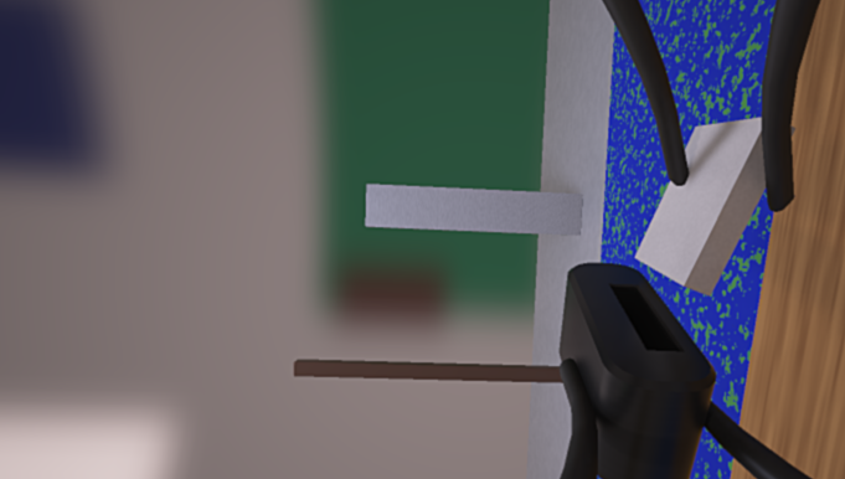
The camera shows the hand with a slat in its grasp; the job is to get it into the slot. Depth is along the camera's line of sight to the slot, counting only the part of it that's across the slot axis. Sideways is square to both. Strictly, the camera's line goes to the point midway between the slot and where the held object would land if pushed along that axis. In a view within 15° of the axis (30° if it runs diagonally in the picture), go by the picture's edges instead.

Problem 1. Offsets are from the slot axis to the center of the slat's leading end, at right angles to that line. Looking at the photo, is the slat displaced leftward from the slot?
No

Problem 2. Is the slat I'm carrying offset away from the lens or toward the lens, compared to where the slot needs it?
It's offset away from the lens.

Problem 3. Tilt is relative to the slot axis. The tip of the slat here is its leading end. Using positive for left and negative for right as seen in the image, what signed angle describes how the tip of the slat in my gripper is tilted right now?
14°

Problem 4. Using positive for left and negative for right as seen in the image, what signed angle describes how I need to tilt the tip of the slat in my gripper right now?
-14°

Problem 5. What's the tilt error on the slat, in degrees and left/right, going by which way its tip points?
14° left

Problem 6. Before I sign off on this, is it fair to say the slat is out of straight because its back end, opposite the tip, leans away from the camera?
Yes
